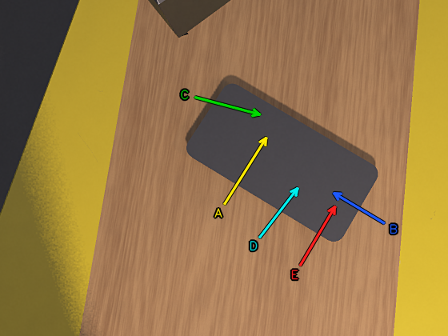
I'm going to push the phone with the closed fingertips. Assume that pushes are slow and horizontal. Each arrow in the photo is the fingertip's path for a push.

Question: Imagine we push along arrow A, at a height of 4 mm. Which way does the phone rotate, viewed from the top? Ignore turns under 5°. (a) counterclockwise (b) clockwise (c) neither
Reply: b
